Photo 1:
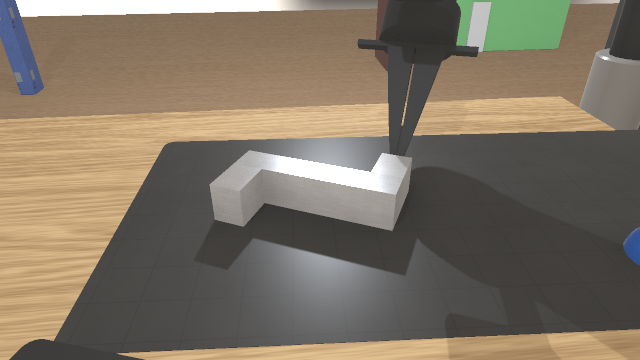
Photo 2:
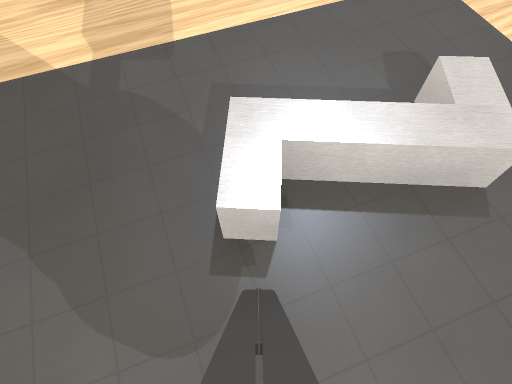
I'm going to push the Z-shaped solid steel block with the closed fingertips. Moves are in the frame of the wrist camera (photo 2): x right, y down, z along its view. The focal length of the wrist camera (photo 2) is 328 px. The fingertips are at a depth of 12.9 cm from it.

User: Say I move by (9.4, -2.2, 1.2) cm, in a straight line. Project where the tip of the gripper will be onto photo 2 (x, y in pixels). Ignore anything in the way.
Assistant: (478, 234)

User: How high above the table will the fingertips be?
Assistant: 1.5 cm

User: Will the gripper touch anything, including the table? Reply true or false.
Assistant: false
